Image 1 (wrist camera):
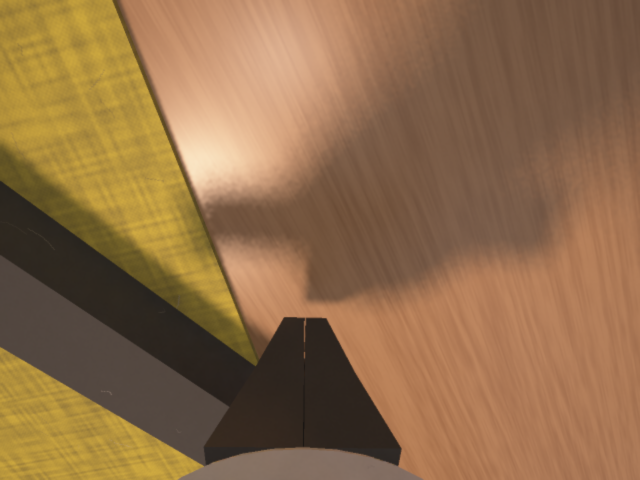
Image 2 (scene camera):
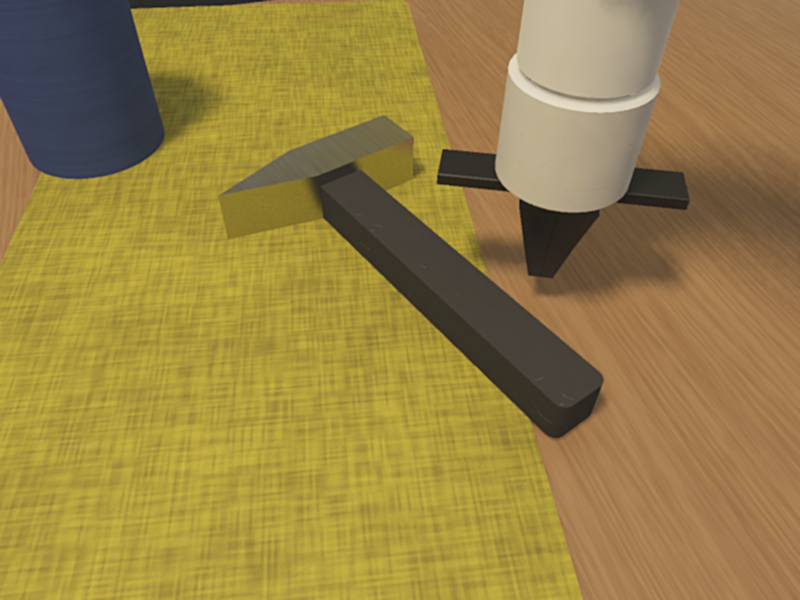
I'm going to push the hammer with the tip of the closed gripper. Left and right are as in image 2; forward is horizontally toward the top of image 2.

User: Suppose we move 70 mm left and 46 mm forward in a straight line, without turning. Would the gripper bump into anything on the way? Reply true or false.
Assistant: true
